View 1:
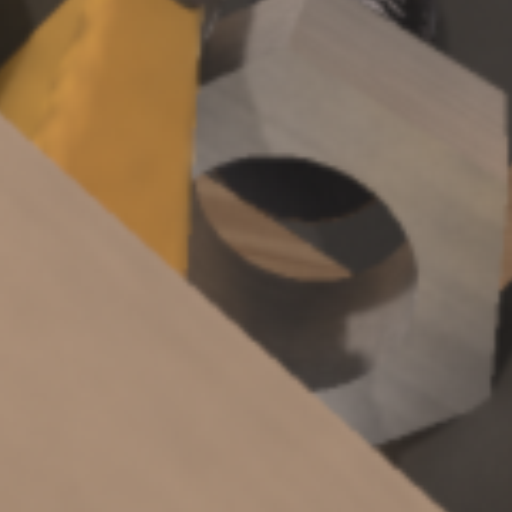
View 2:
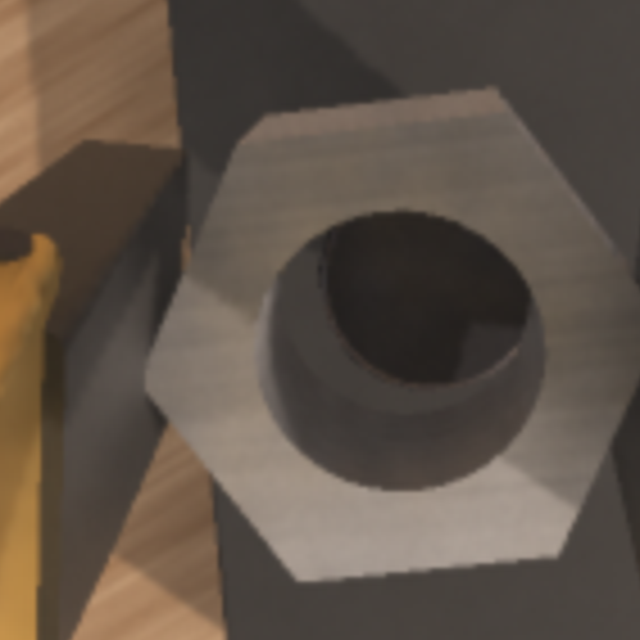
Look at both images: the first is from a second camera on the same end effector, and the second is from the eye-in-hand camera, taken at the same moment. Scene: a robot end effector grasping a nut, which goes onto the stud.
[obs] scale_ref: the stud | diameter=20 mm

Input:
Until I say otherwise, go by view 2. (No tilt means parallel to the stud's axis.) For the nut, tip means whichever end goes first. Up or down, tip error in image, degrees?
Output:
Up 4.6°
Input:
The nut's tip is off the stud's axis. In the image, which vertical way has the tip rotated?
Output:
Up
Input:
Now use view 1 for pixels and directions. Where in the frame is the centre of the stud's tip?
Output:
[298, 134]
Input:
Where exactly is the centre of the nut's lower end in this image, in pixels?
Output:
[309, 177]
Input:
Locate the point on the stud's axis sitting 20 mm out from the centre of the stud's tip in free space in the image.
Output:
[250, 254]
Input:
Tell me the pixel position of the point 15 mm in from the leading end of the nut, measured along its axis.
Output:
[285, 264]
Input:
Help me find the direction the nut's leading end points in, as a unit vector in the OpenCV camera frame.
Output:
[0.14, -0.35, 0.93]
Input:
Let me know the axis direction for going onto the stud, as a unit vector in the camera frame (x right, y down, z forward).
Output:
[0.20, -0.40, 0.90]
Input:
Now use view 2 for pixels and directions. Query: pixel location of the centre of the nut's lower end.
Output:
[405, 294]
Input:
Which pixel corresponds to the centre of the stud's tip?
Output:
[432, 281]
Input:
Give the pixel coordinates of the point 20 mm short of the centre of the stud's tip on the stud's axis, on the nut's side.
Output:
[434, 323]
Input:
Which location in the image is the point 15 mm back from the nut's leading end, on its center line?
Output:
[400, 345]
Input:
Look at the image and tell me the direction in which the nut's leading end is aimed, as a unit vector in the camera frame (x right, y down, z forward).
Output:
[0.04, -0.13, 0.99]
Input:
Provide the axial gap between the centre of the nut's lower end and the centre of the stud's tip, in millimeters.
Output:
5.4 mm
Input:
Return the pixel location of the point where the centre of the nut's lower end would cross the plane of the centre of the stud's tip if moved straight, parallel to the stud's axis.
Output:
[406, 284]
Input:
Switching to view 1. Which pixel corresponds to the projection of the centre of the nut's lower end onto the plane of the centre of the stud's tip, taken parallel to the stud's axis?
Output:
[319, 147]
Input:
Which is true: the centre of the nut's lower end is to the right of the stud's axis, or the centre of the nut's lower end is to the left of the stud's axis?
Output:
Right
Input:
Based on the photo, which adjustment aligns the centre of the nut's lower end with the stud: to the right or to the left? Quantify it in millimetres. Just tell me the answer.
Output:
Left, 2.2 mm
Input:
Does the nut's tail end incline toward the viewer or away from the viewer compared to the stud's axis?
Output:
Toward
